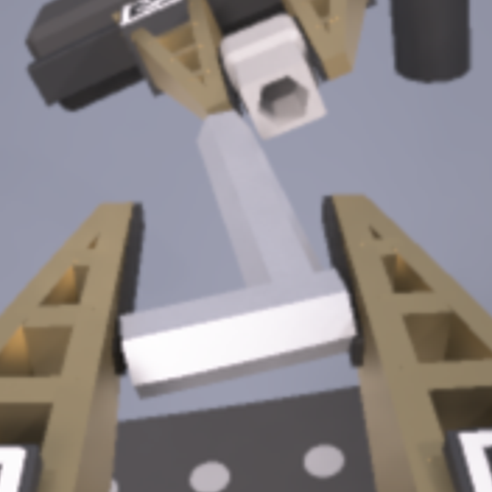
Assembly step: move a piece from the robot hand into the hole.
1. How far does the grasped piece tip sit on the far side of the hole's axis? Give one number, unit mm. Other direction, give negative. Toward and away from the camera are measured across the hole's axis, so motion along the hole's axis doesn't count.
+2

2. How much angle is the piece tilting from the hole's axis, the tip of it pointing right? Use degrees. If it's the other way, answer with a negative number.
-5

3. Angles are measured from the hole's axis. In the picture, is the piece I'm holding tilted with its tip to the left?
Yes

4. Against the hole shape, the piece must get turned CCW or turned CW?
CCW

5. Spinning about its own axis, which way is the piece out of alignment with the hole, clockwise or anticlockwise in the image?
It's out clockwise.

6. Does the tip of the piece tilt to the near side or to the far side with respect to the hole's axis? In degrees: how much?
1° to the far side

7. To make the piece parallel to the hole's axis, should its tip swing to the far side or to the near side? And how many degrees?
1° to the near side

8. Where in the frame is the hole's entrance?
(283, 101)

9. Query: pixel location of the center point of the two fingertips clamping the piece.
(232, 210)

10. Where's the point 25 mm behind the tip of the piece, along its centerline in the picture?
(251, 199)

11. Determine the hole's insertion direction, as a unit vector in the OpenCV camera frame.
[-0.07, -0.55, 0.83]

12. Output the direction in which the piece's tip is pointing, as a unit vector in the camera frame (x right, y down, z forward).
[-0.15, -0.51, 0.85]

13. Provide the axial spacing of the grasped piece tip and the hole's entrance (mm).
3

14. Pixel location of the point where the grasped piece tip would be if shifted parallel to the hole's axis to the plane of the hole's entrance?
(222, 127)

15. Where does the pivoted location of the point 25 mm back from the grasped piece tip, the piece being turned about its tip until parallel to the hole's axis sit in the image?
(237, 207)
